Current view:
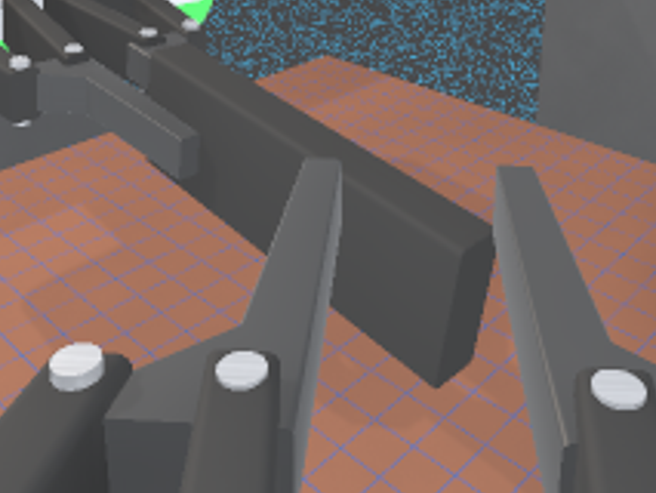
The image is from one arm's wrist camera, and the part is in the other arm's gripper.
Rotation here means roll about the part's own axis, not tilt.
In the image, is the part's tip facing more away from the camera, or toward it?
Toward
